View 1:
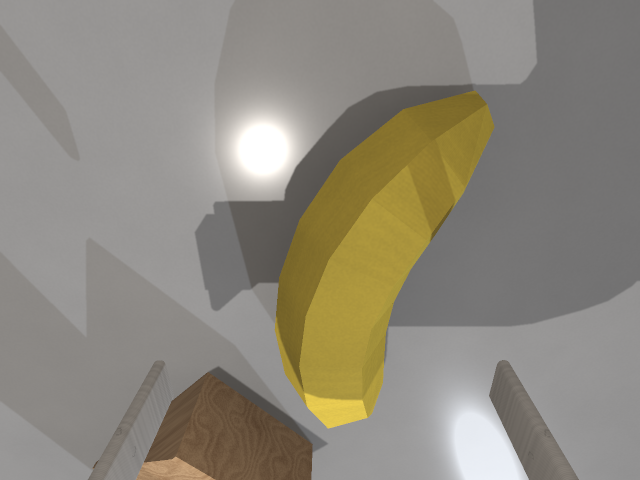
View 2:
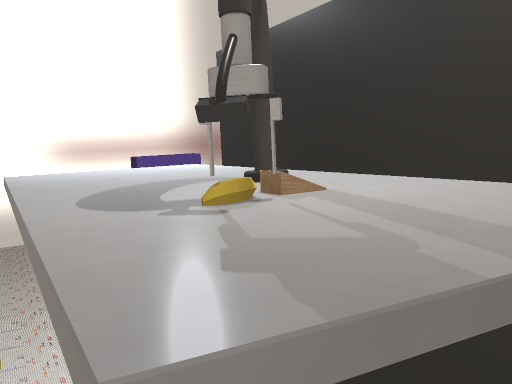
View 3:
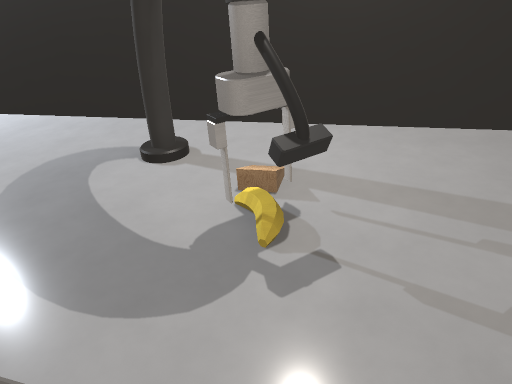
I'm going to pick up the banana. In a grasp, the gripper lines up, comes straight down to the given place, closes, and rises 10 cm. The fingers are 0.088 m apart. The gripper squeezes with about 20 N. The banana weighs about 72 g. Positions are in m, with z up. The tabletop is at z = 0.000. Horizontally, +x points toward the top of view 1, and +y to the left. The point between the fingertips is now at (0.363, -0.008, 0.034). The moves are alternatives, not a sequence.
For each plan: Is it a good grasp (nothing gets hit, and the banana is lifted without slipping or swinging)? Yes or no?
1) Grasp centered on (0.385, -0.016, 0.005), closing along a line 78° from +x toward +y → Yes
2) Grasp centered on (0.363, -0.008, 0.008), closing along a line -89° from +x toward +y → Yes
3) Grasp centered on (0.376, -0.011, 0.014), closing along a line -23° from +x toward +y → No
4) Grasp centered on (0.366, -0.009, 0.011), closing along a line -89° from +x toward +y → Yes
